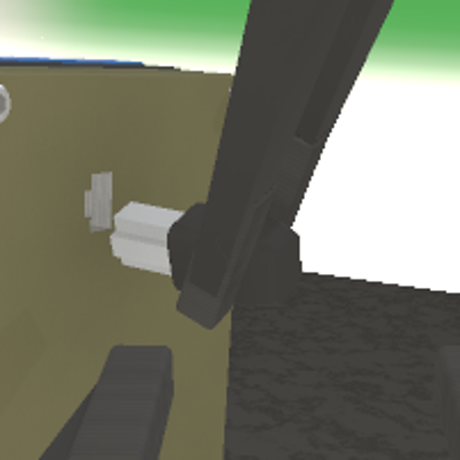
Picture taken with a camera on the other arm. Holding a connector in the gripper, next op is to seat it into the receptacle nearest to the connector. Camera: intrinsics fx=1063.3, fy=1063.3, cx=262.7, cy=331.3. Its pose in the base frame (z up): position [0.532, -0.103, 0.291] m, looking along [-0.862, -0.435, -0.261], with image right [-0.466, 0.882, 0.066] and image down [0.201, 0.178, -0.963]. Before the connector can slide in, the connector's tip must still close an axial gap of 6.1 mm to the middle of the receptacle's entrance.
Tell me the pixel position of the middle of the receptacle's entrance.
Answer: [101, 201]

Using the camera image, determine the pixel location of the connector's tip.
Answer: [125, 232]

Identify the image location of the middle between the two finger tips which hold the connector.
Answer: [231, 278]

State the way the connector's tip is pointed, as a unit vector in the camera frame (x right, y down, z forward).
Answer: [-0.89, -0.22, 0.41]

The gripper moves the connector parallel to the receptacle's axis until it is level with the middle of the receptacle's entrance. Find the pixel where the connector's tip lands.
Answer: [102, 228]

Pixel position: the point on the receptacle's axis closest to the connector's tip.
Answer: [125, 205]

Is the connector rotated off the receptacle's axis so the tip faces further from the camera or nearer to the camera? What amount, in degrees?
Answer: Nearer, 1°

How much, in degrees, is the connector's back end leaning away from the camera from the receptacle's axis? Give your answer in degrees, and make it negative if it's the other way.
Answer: 1

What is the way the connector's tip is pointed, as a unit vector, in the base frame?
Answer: [0.01, -1.00, 0.04]

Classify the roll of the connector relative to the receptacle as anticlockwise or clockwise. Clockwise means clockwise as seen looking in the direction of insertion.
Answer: Anticlockwise

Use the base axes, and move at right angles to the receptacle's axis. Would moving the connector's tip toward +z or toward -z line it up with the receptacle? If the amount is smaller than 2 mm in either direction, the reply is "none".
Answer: +z

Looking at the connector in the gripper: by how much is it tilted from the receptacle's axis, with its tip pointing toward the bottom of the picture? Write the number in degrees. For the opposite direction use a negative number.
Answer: -2

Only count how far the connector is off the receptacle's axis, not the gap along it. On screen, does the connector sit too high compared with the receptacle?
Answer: No

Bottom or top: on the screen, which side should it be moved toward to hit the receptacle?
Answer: top

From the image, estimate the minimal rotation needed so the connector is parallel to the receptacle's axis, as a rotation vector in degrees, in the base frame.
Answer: [2, 0, -1]
